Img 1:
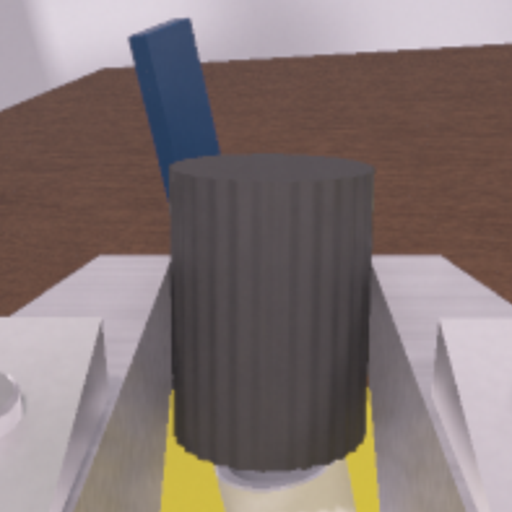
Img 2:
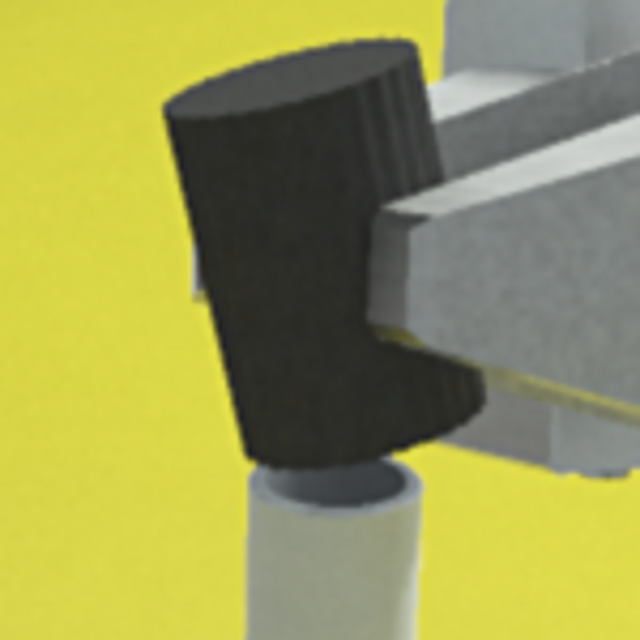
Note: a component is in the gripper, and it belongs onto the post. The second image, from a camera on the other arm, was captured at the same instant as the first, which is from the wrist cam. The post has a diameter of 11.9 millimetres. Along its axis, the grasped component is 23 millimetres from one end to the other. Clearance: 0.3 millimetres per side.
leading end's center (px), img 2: [364, 424]
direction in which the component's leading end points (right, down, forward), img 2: [0.23, 0.85, 0.47]
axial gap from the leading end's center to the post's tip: 3 mm
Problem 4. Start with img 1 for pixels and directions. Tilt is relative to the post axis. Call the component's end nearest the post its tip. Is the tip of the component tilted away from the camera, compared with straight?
No
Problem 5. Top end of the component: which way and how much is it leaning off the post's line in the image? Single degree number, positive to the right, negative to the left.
12°
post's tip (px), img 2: [335, 479]
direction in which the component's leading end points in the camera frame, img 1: [-0.01, 0.97, 0.23]
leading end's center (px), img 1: [269, 430]
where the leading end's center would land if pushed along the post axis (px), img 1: [276, 463]
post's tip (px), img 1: [277, 449]
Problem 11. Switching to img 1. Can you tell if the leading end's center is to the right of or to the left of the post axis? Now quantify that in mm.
0 mm
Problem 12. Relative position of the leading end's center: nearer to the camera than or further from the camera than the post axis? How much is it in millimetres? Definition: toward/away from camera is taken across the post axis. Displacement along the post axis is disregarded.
2 mm nearer
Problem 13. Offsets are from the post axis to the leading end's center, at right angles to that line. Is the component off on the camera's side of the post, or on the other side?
the camera's side
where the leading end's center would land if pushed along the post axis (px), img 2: [362, 473]
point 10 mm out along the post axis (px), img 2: [341, 335]
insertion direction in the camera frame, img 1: [0.19, 0.90, 0.38]
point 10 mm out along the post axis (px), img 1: [255, 353]
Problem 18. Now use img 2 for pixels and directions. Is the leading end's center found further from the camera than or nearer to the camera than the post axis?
further
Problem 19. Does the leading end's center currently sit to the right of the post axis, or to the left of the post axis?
right
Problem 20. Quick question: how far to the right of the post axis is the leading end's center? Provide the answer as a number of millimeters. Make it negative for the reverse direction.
2
